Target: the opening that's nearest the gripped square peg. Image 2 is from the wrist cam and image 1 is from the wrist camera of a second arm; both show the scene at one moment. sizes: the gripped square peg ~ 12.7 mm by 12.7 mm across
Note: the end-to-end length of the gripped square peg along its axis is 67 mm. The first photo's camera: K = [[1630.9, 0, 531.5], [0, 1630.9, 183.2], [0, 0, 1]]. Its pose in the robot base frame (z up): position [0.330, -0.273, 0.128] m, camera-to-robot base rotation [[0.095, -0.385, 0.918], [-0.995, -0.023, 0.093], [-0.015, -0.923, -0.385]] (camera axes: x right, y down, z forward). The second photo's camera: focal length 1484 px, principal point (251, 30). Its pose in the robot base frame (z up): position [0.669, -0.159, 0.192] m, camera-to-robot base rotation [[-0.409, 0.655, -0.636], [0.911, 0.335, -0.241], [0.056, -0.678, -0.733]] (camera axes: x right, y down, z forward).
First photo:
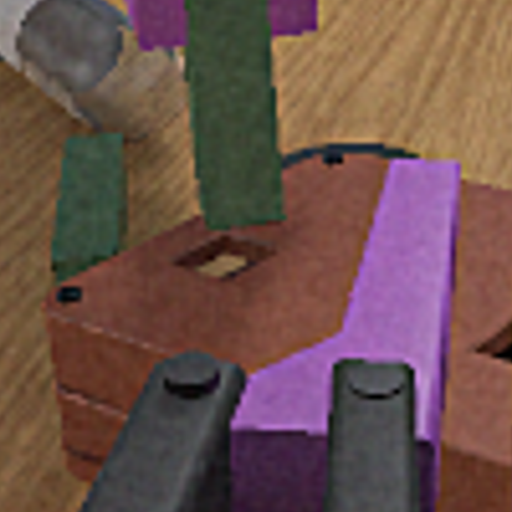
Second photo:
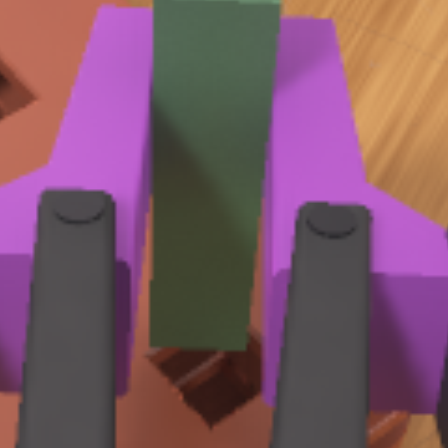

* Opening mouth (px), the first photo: (225, 254)
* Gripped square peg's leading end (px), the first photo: (241, 213)
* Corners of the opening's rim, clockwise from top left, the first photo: (168, 260), (222, 231), (282, 247), (229, 278)
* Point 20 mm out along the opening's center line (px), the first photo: (215, 142)
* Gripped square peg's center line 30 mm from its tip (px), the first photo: (225, 39)
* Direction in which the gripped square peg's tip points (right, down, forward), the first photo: [0.02, 0.92, 0.39]
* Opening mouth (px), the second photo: (218, 362)
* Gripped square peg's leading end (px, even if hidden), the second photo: (200, 310)
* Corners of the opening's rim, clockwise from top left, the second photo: (149, 354), (226, 303), (287, 370), (210, 425)
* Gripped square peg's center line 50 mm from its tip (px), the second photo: (214, 63)
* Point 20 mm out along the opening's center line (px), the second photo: (224, 281)
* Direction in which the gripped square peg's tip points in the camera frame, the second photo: [-0.06, 0.68, 0.73]
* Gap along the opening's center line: 8.2 mm
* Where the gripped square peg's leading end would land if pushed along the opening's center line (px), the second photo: (198, 342)
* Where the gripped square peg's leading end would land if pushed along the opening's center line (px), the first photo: (245, 258)
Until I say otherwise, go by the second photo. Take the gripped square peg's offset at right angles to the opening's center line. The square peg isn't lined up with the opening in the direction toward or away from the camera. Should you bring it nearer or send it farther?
Nearer
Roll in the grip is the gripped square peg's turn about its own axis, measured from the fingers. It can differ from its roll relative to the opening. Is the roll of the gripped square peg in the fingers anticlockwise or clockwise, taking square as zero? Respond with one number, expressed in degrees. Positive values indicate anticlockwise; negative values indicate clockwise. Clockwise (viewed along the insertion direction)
0
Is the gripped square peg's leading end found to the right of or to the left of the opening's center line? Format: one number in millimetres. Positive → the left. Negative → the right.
2.9
